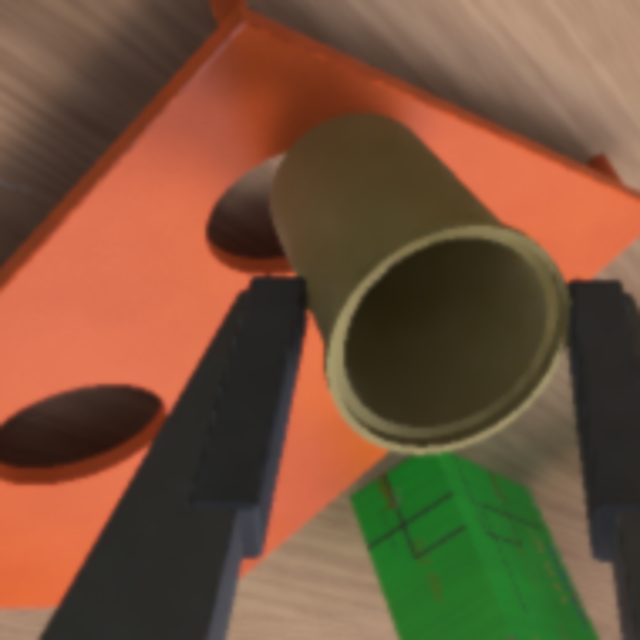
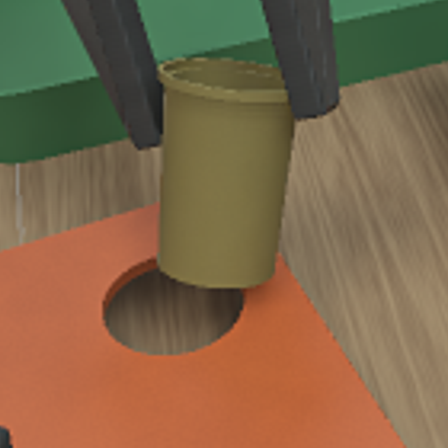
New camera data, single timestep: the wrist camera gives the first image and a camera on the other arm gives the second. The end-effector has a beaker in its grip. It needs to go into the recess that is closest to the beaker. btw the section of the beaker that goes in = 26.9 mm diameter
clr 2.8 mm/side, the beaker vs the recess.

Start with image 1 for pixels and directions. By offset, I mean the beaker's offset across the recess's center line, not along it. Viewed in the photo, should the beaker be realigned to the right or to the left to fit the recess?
Left
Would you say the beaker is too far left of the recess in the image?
No
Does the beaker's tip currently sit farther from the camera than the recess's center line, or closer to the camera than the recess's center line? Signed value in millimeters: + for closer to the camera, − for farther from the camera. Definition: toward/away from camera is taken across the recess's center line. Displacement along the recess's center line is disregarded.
8
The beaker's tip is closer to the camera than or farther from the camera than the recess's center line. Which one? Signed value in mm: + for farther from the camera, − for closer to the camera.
-8
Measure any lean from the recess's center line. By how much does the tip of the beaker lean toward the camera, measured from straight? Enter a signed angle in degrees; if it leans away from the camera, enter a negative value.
-24°
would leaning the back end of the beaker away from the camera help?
yes
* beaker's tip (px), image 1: [354, 191]
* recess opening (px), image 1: [303, 212]
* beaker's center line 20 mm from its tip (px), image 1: [392, 250]
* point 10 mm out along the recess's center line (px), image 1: [321, 259]
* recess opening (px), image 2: [173, 302]
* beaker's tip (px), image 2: [216, 265]
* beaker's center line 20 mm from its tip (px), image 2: [224, 182]
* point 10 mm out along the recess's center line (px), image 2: [168, 271]
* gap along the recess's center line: 6 mm
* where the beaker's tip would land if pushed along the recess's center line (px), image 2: [218, 282]
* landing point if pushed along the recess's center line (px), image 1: [342, 165]
